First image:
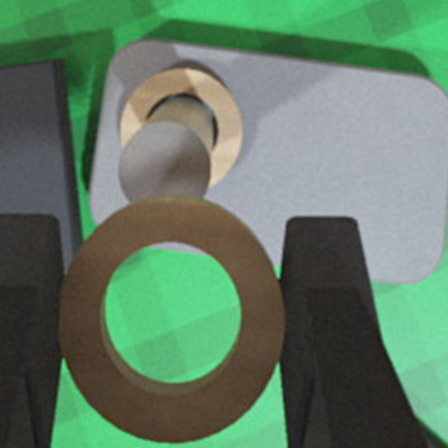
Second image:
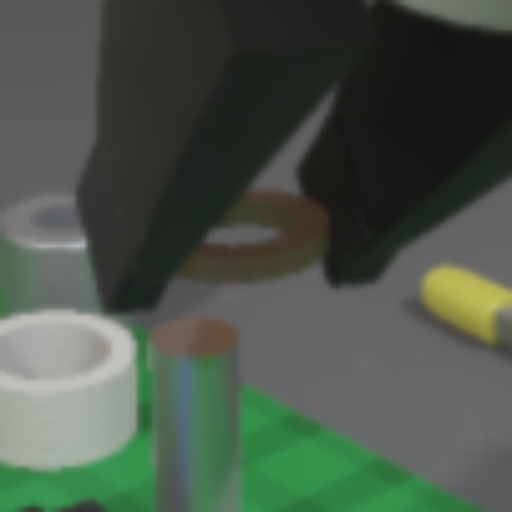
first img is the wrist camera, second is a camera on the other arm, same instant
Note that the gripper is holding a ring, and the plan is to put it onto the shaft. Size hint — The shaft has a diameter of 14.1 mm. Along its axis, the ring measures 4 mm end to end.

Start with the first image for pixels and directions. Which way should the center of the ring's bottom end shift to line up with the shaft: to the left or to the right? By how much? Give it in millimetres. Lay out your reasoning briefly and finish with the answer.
Leading end at x=172, y=308, shaft at x=164, y=169
Gap along the axis ≈ 20.7 mm
Pushed straight on, it lands at x=180, y=263
Its miss has a component of 16.0 px to the right
Scale that way ≈ 6.73 px/mm
Offset = 16.0 / 6.73 = 2.4 mm
Final answer: left, 2.4 mm
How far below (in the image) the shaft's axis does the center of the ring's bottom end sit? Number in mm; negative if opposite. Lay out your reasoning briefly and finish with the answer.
Leading end at x=172, y=308, shaft at x=164, y=169
Gap along the axis ≈ 20.7 mm
Pushed straight on, it lands at x=180, y=263
Its miss has a component of 93.4 px toward the bottom of the picture
Scale that way ≈ 7.06 px/mm
Offset = 93.4 / 7.06 = 13.2 mm
Final answer: 13.2
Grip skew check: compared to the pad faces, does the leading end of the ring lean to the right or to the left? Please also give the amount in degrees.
right, 4°
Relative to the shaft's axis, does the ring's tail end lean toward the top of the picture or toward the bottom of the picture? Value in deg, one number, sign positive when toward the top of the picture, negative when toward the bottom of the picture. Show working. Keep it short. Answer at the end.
Leading end at x=172, y=308
10 mm back along its center line: x=165, y=333
If it were straight, that would be at x=168, y=337
The difference has a component of 4.0 px toward the top of the picture
At about 9.77 px/mm, that's 4.0 / 9.77 = 0.4 mm
Its tail end leans asin(0.4 / 10) = 2° that way, so its leading end points toward the bottom of the picture
Final answer: 2
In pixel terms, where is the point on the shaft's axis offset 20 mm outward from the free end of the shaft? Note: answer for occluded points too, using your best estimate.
x=154, y=193
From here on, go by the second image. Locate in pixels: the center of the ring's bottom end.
x=239, y=247
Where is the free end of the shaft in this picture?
x=194, y=337
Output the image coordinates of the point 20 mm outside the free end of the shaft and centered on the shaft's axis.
x=193, y=220
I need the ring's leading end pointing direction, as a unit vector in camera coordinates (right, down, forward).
[0.05, 0.92, 0.40]
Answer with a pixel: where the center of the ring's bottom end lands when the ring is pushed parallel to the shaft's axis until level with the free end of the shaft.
x=239, y=372
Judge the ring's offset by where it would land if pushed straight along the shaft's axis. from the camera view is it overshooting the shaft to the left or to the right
to the right
